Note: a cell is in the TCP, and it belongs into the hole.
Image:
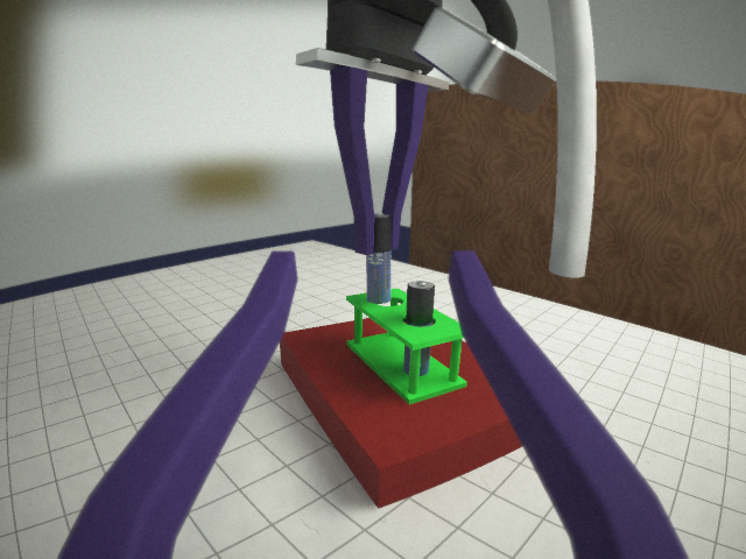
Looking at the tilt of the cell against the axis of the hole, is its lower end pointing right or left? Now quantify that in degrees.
Right, 1°
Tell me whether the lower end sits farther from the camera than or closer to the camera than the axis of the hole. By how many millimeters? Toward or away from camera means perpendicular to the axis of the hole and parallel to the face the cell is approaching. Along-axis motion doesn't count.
Closer, 0.8 mm
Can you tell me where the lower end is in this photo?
x=378, y=300
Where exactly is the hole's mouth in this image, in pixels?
x=388, y=300
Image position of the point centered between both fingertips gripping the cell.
x=377, y=250
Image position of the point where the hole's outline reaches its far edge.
x=388, y=296
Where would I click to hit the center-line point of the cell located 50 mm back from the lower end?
x=378, y=215
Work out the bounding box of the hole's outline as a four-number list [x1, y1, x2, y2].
[374, 296, 402, 305]
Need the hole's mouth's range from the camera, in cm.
24.8 cm
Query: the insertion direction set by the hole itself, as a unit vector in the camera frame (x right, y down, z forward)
[-0.02, 0.96, 0.29]
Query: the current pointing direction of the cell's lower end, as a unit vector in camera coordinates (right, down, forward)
[0.01, 0.96, 0.29]
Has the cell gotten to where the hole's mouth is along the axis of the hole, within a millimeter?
Yes
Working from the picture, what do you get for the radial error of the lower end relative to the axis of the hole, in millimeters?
5.9 mm
